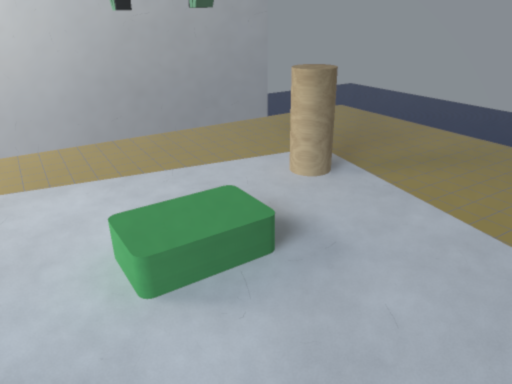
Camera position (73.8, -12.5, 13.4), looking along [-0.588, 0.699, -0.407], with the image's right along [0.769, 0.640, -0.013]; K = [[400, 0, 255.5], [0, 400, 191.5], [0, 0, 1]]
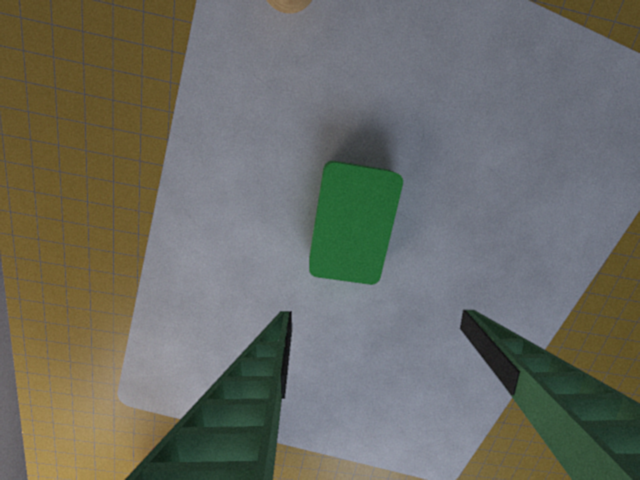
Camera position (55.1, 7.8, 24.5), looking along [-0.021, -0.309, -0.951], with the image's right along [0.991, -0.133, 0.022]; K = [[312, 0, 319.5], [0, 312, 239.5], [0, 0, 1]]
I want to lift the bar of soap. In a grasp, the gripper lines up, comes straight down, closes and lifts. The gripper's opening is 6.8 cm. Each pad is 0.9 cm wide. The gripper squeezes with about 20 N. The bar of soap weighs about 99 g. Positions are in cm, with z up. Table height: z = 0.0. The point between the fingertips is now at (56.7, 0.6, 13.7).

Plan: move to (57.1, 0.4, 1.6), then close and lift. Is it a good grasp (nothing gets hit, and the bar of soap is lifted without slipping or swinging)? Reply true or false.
true
